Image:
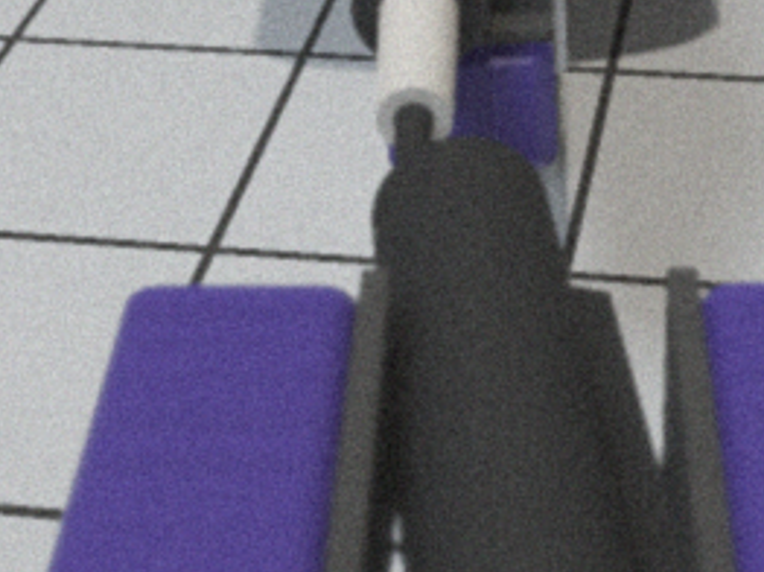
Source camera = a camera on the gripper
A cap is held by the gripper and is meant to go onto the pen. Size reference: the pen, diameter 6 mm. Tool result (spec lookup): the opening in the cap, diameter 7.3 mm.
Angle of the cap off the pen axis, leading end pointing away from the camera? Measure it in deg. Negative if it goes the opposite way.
6

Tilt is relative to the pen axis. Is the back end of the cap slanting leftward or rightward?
It slants rightward.

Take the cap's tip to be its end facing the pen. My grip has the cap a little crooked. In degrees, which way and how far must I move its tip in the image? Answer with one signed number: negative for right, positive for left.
-5°

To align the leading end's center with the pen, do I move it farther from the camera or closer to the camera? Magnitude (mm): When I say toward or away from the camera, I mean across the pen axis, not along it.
6 mm farther
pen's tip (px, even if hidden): (409, 199)
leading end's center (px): (460, 212)
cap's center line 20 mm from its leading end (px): (494, 414)
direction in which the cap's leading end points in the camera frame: [-0.12, -0.36, 0.93]
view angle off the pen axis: 37 degrees
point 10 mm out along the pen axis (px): (405, 298)
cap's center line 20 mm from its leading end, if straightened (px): (457, 447)
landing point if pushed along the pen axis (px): (461, 128)
